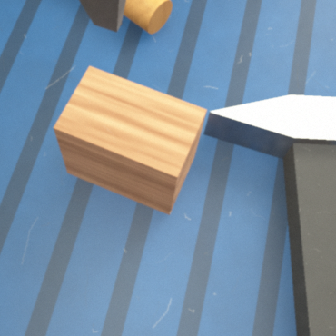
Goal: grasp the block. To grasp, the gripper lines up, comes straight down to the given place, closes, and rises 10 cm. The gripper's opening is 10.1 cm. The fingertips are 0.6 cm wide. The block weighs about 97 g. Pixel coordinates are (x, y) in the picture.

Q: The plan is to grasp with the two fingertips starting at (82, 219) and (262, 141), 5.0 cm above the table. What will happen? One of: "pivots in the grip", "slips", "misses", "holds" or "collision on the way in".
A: slips
